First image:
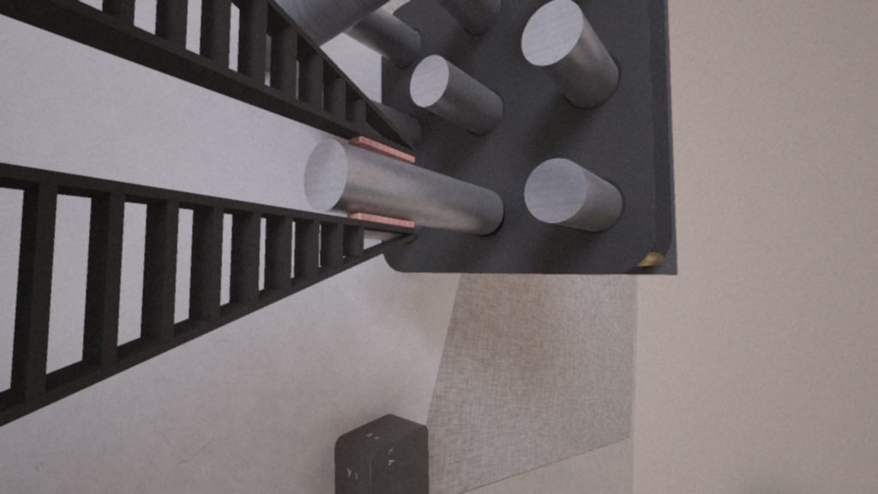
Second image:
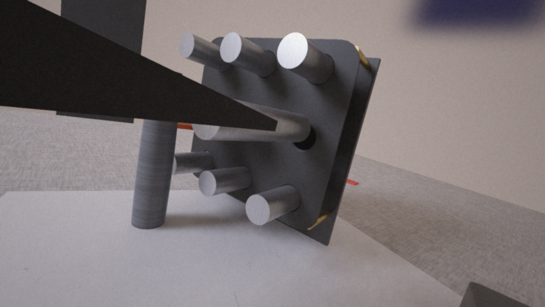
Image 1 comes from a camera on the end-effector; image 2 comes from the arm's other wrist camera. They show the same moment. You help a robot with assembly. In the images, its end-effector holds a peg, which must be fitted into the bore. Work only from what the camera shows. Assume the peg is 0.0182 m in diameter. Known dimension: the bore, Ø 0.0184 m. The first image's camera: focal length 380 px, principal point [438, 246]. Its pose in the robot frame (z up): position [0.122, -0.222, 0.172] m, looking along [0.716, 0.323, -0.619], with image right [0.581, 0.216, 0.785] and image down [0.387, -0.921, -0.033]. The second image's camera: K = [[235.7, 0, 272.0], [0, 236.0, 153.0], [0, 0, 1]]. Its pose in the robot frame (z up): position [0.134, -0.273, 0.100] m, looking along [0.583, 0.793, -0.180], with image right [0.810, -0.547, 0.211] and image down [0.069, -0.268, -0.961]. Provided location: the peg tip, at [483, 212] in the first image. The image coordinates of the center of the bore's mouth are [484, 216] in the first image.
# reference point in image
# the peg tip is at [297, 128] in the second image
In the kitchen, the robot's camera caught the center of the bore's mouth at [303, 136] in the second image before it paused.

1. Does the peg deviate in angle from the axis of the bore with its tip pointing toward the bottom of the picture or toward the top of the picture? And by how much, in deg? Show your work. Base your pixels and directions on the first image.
Tip at [483, 212]
50 mm back along its center line: [395, 191]
If it were straight, that would be at [395, 195]
The difference has a component of 3.8 px toward the top of the picture
At about 3.36 px/mm, that's 3.8 / 3.36 = 1.1 mm
Its tail end leans asin(1.1 / 50) = 1° that way, so its tip points toward the bottom of the picture
Final answer: 1 degree down
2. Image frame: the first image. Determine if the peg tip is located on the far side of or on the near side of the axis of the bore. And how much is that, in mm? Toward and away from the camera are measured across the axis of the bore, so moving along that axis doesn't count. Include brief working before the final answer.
The first image: tip at [483, 212], bore at [484, 216]
The second image: tip at [297, 128], bore at [303, 136]
Let g be the gap along the axis, d the offset away from the first image's camera, and s the offset downward in the first image
s ≈ -1.6 mm
In the first image it looks 0.9 mm out along the axis: 0.53 g + 0.85 d + 0.01 s = 0.9
In the second image it looks -5.5 mm across the axis (down is positive): 0.91 d + 0.41 s = -5.5
Solving: g = 10.3 mm, d = -5.3 mm
Final answer: 5.3 mm to the near side
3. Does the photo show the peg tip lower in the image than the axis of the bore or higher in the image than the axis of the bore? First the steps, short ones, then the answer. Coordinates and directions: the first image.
Tip at [483, 212], bore at [484, 216]
Gap along the axis ≈ 10.2 mm
Pushed straight in, it lands at [496, 214]
Its miss has a component of 3.8 px toward the top of the picture
Scale that way ≈ 2.35 px/mm
Offset = 3.8 / 2.35 = 1.6 mm
Final answer: Higher
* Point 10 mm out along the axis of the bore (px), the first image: [472, 214]
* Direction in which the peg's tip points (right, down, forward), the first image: [0.62, 0.05, 0.78]
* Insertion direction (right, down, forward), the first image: [0.62, 0.03, 0.78]
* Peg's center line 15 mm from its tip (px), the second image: [285, 126]
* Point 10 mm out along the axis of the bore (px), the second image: [296, 136]
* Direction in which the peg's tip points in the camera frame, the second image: [0.58, -0.03, 0.82]
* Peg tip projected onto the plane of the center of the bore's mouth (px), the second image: [304, 129]
